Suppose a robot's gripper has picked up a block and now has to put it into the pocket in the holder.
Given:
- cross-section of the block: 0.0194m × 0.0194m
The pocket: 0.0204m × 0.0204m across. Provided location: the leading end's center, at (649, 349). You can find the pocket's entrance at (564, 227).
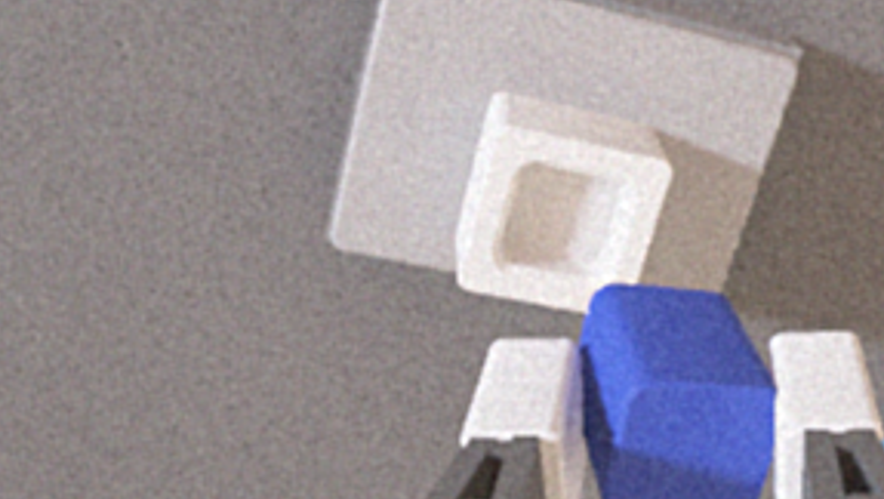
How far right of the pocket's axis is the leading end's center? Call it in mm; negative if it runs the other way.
8
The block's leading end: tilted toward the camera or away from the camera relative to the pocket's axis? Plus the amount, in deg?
0°
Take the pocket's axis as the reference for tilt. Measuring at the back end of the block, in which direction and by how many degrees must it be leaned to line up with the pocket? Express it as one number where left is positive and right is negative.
+3°
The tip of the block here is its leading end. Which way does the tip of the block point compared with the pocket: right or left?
Left
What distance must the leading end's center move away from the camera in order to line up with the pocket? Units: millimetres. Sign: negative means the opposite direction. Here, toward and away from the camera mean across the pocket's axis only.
9
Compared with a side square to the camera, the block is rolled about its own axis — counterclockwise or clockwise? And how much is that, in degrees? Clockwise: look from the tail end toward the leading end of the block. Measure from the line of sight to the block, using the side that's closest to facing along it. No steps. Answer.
clockwise, 31°
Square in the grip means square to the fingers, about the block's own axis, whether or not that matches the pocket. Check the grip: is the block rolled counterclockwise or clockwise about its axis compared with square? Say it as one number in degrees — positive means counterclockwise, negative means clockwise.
-15
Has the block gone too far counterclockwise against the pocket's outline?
Yes
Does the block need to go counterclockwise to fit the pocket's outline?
No
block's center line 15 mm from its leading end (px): (675, 410)
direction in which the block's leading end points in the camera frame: [-0.27, -0.40, 0.88]
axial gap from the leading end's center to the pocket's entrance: 61 mm
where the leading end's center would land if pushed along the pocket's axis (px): (595, 172)
